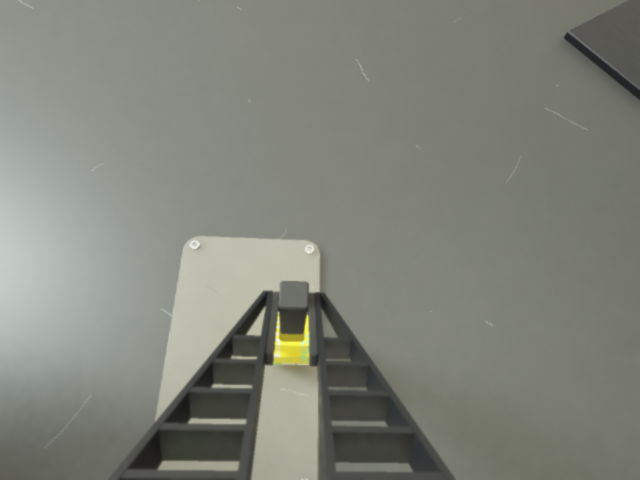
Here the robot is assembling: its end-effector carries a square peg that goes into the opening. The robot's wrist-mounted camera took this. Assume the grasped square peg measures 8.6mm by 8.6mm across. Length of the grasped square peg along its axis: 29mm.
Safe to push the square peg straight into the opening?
Yes. It's lined up and straight, so slide it straight in.
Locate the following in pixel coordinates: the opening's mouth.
[292, 328]
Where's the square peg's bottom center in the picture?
[292, 322]
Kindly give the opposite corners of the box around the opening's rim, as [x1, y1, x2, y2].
[278, 315, 305, 342]
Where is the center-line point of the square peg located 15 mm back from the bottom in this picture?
[293, 309]
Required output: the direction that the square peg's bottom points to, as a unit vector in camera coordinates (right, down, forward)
[-0.07, 0.43, 0.90]
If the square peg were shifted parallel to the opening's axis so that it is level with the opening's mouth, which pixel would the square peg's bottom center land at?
[292, 328]
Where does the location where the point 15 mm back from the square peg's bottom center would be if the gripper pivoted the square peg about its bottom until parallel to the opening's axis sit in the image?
[292, 309]
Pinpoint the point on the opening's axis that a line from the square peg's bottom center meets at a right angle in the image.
[292, 322]
